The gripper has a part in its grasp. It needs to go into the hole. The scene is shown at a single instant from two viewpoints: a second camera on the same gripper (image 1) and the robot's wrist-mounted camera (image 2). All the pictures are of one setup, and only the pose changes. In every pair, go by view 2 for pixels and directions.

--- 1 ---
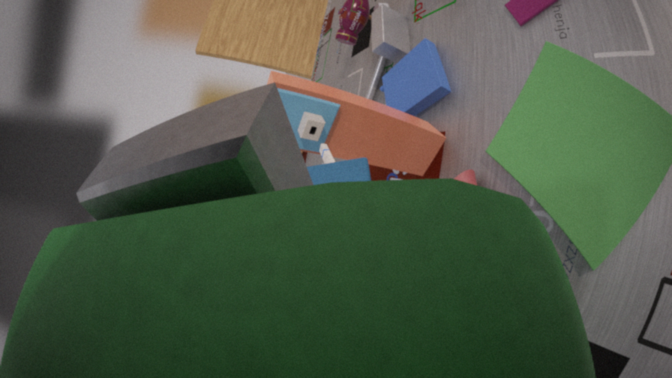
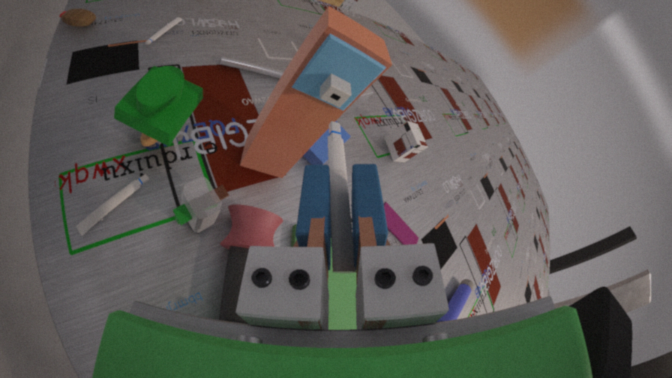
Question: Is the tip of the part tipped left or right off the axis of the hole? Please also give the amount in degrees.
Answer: Left, 3°

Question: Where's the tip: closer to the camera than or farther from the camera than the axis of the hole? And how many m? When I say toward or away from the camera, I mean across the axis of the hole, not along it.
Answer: Farther, 0.0009 m

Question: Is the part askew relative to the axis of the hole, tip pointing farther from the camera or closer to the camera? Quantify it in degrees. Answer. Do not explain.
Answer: Farther, 1°

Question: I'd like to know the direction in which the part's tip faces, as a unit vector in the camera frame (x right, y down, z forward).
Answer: [-0.04, -0.87, 0.49]

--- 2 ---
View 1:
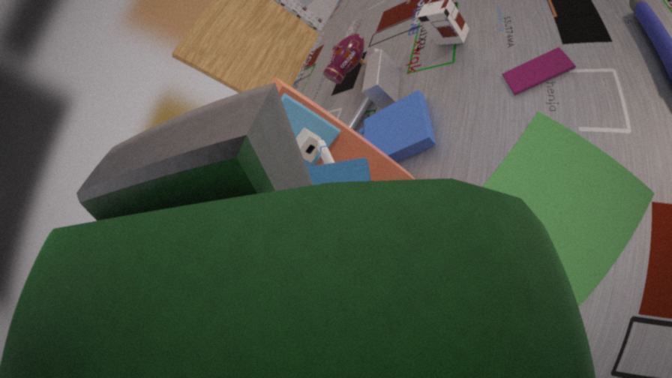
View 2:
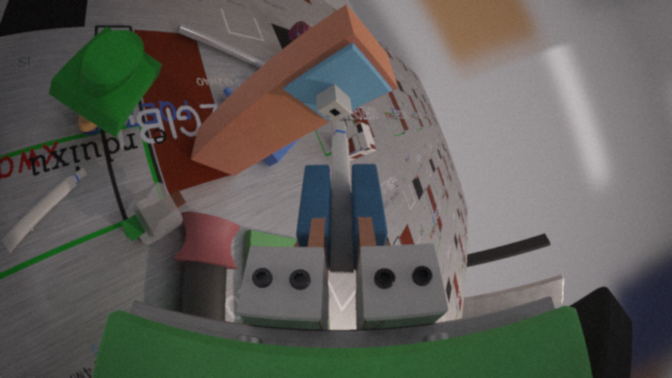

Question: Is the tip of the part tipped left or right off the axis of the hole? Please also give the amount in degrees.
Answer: Right, 3°

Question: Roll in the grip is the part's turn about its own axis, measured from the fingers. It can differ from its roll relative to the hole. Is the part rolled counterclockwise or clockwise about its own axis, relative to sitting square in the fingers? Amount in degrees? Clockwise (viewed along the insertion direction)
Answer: Clockwise, 19°

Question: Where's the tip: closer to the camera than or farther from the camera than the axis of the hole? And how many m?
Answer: Farther, 0.0049 m

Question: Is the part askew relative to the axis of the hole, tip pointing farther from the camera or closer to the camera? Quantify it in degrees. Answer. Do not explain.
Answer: Farther, 6°

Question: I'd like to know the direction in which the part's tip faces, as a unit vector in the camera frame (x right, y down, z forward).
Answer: [0.01, -0.88, 0.47]

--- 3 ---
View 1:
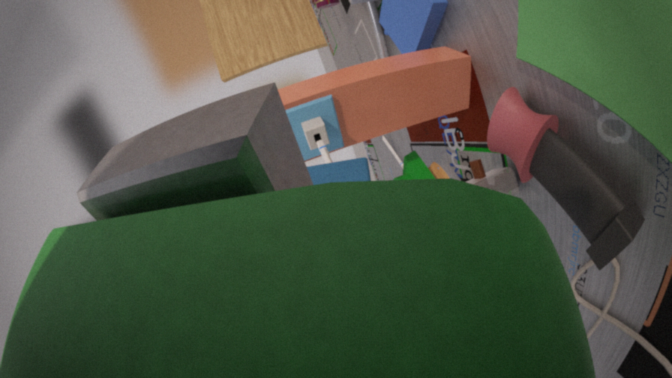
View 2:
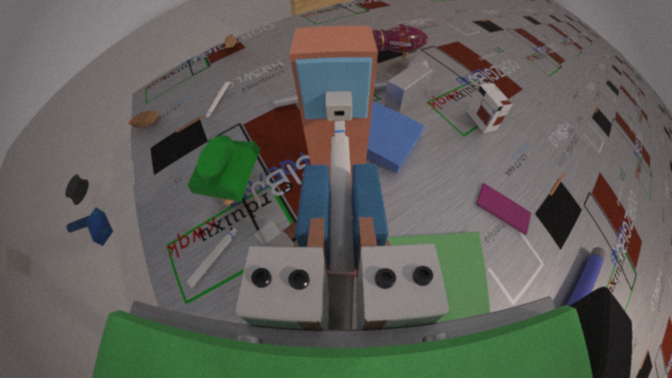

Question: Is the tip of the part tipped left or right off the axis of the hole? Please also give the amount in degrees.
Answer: 0°

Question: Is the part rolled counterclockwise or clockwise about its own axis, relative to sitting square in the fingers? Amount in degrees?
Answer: 0°

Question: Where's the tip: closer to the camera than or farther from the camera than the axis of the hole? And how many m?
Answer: 0.0000 m

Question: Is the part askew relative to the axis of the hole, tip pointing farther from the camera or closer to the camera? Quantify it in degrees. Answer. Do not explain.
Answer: 0°

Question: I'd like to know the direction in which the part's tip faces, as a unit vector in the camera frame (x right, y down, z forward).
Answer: [0.01, -0.88, 0.47]

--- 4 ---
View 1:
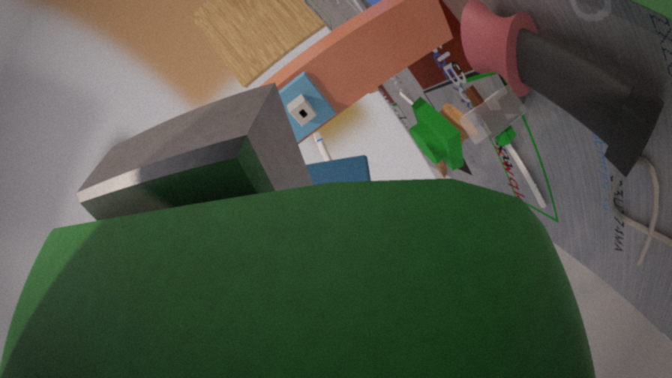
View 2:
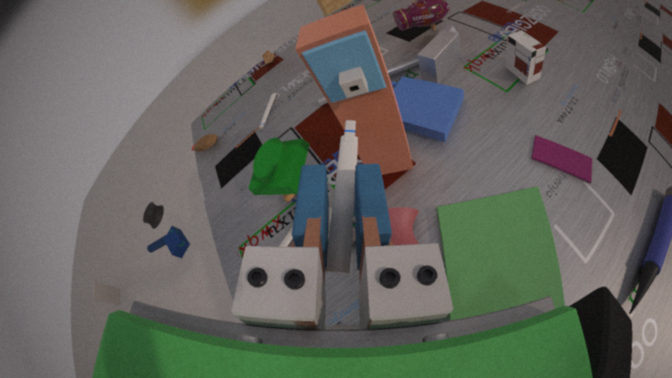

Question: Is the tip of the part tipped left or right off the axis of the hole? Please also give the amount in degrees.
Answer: Right, 6°

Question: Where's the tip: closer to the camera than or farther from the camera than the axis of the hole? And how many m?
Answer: Farther, 0.0015 m

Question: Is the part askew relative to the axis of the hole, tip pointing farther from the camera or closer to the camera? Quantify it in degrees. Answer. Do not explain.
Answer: 0°

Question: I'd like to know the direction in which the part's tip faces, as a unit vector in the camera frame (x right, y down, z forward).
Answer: [0.11, -0.89, 0.45]

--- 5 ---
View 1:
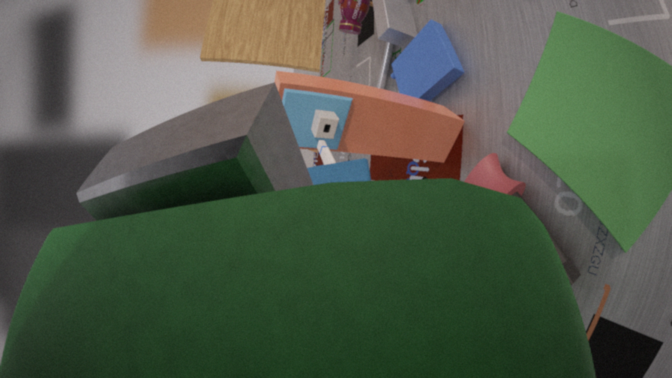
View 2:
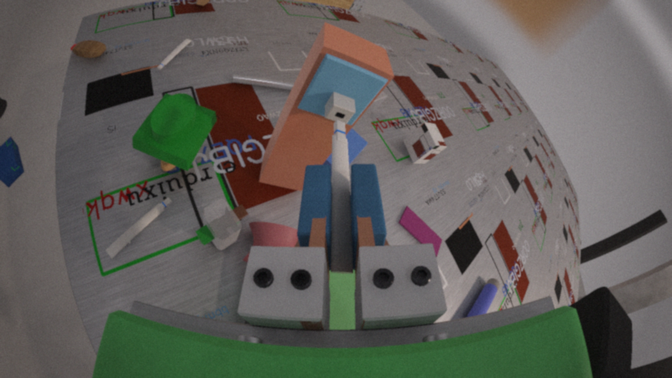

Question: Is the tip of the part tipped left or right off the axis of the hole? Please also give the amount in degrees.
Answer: 0°

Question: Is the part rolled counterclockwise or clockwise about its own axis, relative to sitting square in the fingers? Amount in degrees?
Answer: Clockwise, 29°

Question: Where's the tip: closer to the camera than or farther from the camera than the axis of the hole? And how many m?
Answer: Closer, 0.0058 m

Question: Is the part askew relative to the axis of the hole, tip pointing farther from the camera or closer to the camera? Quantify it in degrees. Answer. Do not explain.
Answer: 0°

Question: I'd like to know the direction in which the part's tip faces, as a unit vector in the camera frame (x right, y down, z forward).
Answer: [0.01, -0.88, 0.47]

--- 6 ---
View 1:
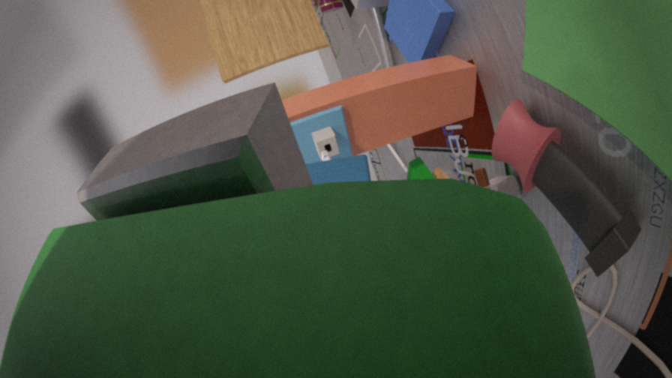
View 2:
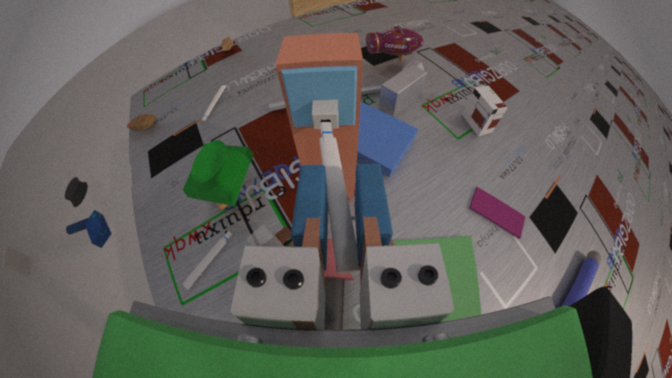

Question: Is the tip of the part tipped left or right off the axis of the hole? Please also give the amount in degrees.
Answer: Left, 8°

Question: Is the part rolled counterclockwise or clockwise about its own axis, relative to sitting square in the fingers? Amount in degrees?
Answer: Clockwise, 12°

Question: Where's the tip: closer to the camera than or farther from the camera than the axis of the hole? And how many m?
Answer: Closer, 0.0029 m

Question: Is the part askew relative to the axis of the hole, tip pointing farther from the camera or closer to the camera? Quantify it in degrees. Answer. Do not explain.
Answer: Farther, 1°

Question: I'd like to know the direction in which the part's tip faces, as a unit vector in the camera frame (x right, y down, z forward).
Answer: [-0.13, -0.87, 0.48]
